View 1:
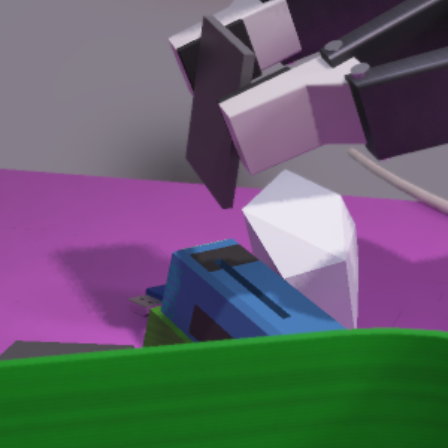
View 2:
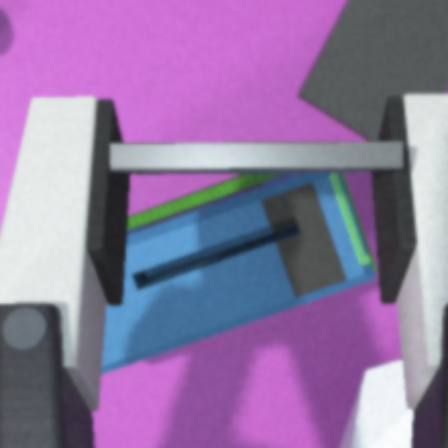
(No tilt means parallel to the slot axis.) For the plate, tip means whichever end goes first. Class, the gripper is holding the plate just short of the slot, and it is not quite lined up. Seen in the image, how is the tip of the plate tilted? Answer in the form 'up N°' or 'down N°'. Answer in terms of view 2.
down 3.2°
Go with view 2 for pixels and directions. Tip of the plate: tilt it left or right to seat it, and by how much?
Right by 2.5°
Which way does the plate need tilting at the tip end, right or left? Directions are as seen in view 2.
Right
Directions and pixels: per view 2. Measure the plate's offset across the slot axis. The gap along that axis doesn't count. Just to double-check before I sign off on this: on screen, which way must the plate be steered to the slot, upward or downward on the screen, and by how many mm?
Downward, 18 mm
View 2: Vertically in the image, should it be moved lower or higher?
Lower
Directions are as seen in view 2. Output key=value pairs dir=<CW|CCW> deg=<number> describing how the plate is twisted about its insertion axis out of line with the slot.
dir=CW deg=19.2
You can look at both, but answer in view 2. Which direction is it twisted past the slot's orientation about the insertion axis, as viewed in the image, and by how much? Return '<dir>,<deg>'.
clockwise,19.2
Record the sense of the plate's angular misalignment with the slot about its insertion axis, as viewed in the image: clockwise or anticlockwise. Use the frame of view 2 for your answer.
clockwise
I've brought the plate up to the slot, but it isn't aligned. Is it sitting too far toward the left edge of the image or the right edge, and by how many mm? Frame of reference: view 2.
The right edge, 5 mm
